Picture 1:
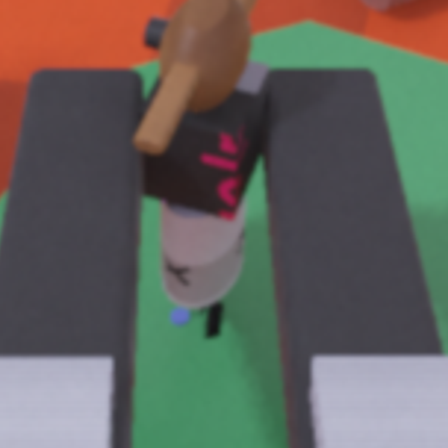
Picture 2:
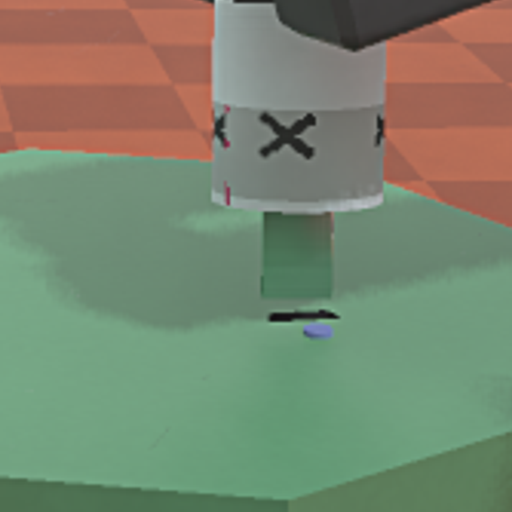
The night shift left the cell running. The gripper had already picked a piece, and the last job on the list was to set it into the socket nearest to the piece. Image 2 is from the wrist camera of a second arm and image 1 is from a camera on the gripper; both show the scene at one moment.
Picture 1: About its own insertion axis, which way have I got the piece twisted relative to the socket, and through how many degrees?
Clockwise, through 14 degrees.
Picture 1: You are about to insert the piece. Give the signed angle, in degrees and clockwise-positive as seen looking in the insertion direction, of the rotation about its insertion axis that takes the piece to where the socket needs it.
-14°
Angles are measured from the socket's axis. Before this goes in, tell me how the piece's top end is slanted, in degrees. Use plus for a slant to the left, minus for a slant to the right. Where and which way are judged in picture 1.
-5°
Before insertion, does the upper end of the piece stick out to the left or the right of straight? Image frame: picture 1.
right
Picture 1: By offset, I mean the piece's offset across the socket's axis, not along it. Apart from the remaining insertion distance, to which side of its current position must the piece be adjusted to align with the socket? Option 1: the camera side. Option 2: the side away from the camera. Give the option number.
1
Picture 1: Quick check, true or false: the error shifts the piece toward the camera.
False
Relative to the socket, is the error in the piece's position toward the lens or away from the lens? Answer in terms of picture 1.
Away from the lens
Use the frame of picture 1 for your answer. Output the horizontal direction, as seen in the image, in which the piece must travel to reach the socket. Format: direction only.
right
